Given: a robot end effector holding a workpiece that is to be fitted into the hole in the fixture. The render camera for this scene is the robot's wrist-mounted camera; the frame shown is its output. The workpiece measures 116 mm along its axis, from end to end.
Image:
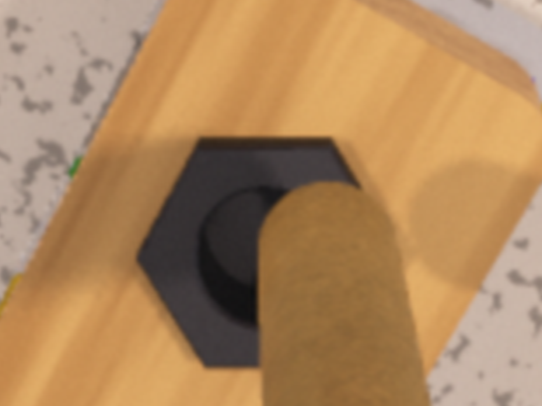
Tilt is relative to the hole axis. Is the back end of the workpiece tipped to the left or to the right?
right

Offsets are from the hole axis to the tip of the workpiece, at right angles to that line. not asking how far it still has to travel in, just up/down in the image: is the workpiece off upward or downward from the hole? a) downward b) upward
b

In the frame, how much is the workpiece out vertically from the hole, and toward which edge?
6.4 mm, toward the top edge

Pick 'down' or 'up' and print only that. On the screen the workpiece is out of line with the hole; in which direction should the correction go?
down

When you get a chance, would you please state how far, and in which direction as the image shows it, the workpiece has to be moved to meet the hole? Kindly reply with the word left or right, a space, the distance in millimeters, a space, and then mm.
left 6.6 mm

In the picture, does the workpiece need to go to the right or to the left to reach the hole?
It needs to go to the left.
